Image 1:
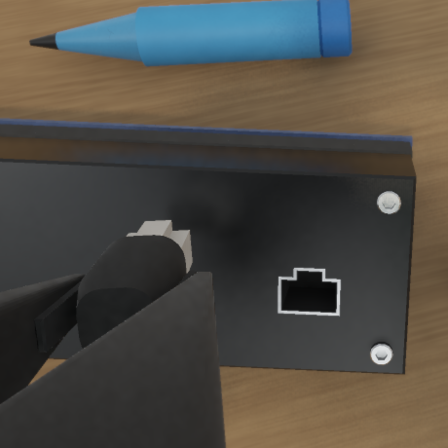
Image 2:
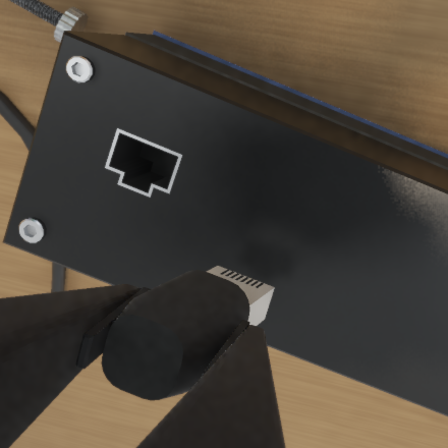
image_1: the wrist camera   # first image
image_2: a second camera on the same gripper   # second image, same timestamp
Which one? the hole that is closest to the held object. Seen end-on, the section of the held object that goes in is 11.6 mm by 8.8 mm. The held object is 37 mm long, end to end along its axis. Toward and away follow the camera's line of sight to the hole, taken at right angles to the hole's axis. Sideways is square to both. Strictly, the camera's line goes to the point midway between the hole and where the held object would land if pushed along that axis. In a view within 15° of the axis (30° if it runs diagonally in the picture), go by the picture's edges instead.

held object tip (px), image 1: (161, 247)
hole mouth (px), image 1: (309, 296)
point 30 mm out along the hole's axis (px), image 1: (292, 358)
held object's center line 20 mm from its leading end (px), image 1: (140, 283)
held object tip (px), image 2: (241, 292)
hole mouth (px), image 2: (143, 161)
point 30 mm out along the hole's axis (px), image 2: (68, 187)
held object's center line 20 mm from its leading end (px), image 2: (195, 322)
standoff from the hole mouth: 11.3 mm
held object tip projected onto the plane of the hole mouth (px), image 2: (256, 274)
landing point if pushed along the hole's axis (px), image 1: (177, 231)
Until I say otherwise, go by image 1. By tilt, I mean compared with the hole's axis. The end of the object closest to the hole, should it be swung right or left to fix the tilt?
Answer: It should be swung right.
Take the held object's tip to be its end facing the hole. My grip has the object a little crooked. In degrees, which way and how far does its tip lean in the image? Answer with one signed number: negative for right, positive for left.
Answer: 7°
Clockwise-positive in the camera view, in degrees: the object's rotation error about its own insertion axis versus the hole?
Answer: -4°
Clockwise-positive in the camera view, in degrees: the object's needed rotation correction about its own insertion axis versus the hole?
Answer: 4°
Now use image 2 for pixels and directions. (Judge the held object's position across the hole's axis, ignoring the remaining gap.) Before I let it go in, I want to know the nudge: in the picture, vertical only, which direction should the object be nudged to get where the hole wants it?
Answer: Up
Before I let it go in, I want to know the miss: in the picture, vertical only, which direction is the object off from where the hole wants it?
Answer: Down
